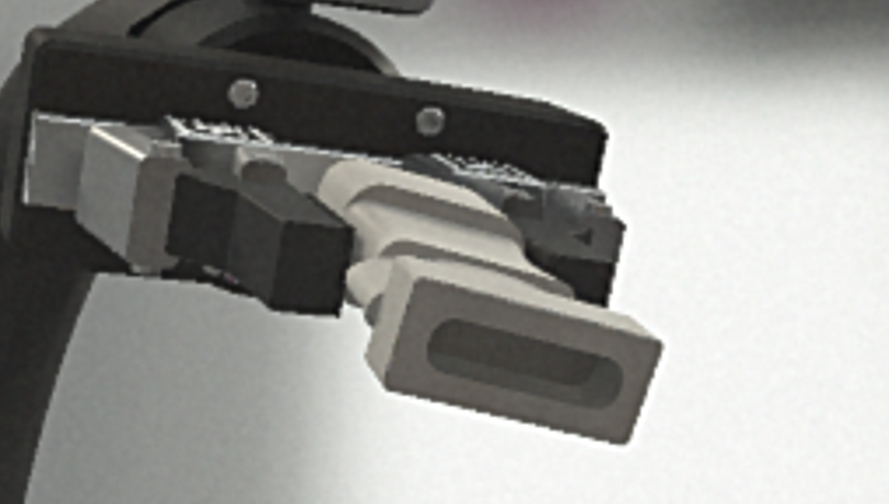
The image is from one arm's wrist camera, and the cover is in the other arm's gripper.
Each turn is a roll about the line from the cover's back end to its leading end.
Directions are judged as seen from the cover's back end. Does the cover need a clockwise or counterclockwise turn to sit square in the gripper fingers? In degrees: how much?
Clockwise, 7 deg
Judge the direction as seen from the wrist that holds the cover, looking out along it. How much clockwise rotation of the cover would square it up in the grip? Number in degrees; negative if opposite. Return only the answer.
7
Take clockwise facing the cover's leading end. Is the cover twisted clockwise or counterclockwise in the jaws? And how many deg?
Clockwise, 7 deg
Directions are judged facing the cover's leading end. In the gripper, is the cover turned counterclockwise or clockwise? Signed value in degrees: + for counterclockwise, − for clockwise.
-7
